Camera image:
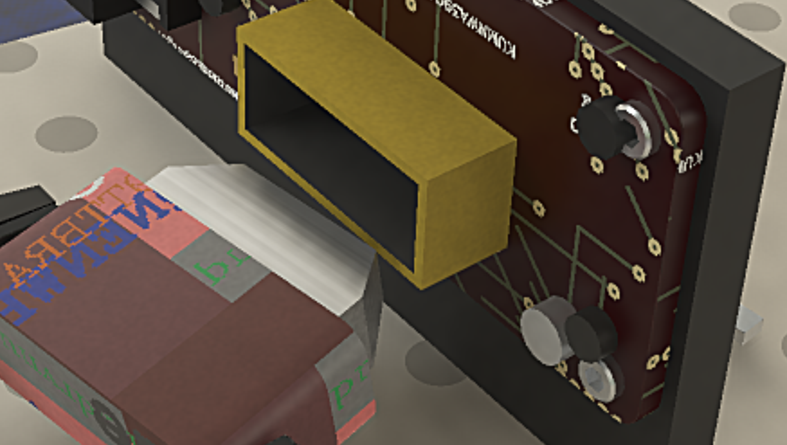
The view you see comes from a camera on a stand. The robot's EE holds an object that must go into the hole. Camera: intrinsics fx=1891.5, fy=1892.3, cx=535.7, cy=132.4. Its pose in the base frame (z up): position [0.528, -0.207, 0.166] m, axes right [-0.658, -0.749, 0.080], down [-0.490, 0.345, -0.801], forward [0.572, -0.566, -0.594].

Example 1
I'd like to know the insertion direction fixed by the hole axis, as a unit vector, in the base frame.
[0.00, -1.00, 0.00]
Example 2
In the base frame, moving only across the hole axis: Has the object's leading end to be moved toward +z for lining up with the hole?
yes
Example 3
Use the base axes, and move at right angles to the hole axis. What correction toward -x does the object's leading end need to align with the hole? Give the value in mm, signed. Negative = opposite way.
-0.6
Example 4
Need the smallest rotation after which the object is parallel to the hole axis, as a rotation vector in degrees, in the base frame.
[10, 0, -8]
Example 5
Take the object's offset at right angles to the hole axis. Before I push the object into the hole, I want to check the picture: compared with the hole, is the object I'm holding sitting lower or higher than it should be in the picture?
lower
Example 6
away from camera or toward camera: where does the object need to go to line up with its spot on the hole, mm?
toward camera, 6.2 mm
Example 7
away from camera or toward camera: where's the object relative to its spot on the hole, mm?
away from camera, 6.2 mm
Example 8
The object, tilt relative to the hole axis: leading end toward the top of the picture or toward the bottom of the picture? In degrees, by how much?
up, 13°
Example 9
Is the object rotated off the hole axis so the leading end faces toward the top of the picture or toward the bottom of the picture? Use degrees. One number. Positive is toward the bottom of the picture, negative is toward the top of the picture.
-13
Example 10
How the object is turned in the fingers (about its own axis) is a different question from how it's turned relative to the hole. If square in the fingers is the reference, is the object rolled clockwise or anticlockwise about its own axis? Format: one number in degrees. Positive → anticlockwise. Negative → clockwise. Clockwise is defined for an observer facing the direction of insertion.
-1
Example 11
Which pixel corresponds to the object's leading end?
(312, 230)
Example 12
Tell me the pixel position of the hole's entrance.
(326, 155)
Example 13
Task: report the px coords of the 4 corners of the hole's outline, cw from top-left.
(244, 42), (418, 184), (413, 273), (245, 129)
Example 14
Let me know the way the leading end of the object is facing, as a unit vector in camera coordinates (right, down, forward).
[0.66, -0.54, 0.52]
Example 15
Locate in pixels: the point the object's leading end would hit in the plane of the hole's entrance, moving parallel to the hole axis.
(328, 222)
